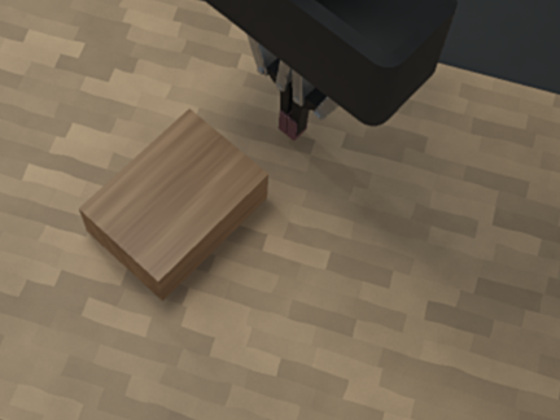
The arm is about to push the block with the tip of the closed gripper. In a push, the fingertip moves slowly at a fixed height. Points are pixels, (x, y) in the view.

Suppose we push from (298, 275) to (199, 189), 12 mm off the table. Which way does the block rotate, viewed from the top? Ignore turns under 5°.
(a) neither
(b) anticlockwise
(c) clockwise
b
